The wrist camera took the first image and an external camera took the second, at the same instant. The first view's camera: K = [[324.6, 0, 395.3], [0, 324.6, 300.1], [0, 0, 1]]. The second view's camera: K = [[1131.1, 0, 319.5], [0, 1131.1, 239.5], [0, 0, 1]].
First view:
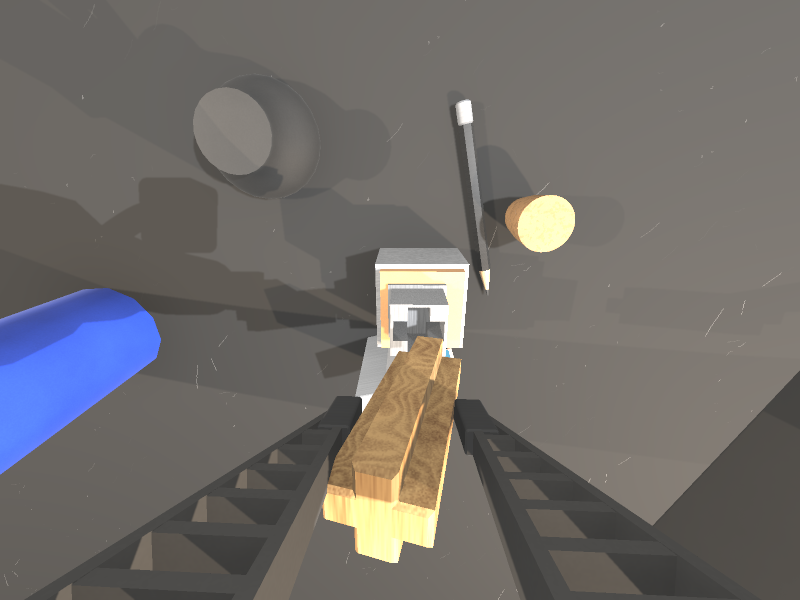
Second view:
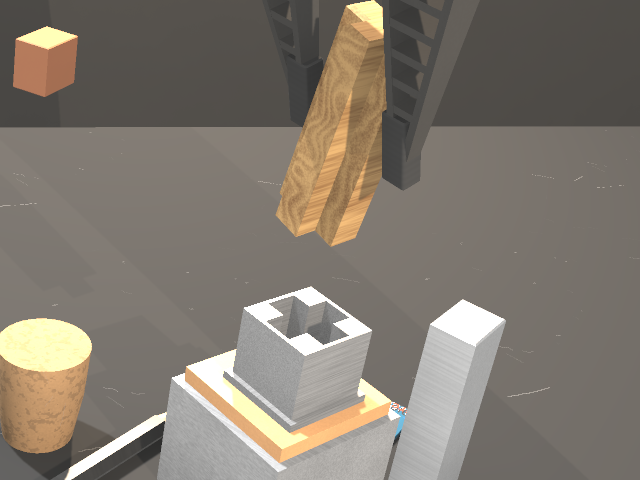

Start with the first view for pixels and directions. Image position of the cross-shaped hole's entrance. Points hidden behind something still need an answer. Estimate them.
(418,331)
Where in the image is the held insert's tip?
(429,364)
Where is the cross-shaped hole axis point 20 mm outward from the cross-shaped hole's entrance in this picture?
(420,350)
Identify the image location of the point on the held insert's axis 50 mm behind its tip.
(398,451)
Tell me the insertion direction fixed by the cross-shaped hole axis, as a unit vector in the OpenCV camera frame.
[0.02, -0.36, 0.93]
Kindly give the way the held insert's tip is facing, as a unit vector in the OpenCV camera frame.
[0.26, -0.28, 0.92]
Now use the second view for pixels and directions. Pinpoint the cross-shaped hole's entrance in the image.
(308,319)
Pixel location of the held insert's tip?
(315,218)
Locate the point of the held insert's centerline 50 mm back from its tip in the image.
(367,86)
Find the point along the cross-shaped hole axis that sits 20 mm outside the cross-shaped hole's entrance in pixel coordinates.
(319,265)
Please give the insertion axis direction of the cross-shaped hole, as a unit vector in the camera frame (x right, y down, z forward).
[-0.18, 0.87, 0.46]
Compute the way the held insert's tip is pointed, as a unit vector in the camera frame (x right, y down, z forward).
[-0.29, 0.71, 0.64]
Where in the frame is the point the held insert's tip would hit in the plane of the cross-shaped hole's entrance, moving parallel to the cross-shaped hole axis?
(295,317)
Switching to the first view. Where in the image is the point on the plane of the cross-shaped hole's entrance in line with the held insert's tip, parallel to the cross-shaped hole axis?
(424,326)
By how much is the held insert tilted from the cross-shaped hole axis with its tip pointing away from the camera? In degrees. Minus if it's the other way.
6
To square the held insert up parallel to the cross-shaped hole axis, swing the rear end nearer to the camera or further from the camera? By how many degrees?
Further, 6°
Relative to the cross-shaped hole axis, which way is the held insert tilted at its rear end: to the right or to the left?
Left
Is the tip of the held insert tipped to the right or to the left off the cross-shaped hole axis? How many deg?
Right, 13°
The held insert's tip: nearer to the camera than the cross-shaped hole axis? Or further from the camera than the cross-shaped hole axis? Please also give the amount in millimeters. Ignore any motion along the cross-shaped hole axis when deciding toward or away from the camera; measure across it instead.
Nearer, 2.5 mm
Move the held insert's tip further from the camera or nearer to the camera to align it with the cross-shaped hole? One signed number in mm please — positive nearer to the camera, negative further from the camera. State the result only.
-2.5
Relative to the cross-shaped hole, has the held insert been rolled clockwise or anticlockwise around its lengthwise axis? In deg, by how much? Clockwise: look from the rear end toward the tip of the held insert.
0°
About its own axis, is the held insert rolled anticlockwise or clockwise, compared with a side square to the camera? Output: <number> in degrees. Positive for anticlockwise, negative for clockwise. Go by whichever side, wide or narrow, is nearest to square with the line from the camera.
15
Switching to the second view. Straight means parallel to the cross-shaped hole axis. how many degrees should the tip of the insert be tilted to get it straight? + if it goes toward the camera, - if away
+13°
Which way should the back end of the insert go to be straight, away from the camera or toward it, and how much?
Away from the camera, 13 degrees.
